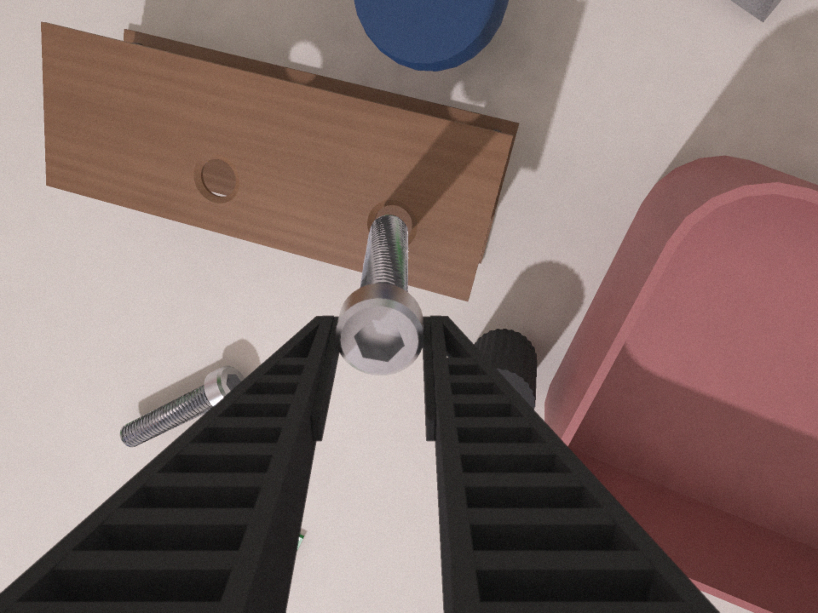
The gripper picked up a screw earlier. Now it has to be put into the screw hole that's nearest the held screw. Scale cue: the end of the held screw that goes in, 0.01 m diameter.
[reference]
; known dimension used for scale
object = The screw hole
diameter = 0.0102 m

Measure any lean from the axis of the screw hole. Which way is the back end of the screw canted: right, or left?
It's canted right.
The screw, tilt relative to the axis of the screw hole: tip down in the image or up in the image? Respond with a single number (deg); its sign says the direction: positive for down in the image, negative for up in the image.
-5
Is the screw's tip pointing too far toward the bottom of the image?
No
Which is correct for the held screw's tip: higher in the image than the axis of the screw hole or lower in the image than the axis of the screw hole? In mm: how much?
lower, 1 mm
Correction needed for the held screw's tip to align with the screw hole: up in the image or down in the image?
up
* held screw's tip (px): x=388, y=232
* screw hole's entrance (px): x=392, y=225
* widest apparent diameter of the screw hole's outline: 39 px
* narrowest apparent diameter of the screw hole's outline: 37 px
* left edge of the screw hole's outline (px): x=373, y=224
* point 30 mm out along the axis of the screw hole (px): x=359, y=258
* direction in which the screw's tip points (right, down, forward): [0.00, -0.45, 0.90]
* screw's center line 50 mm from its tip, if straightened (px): x=323, y=300
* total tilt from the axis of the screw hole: 13°
